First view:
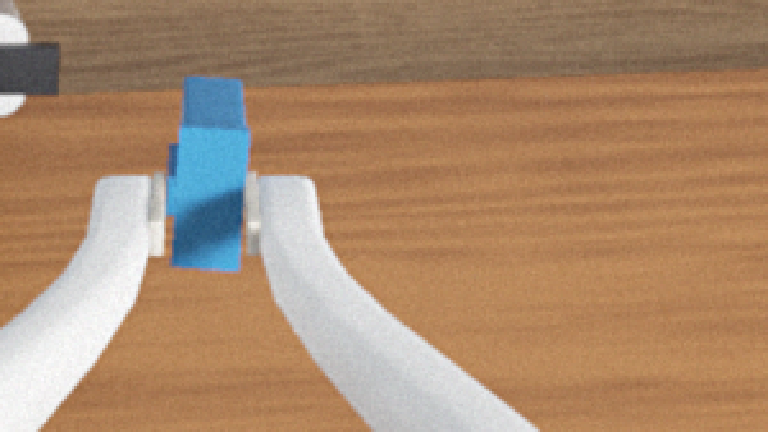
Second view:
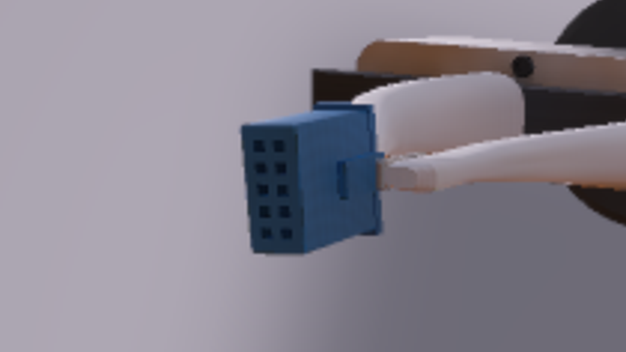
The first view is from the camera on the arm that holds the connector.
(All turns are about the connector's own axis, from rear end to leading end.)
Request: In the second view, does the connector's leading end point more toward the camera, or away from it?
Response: toward

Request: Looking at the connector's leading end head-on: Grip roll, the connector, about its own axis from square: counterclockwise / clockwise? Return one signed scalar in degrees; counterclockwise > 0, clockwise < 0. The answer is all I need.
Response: 4

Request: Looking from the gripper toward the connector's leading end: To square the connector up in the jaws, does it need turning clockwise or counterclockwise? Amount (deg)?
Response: counterclockwise, 4°
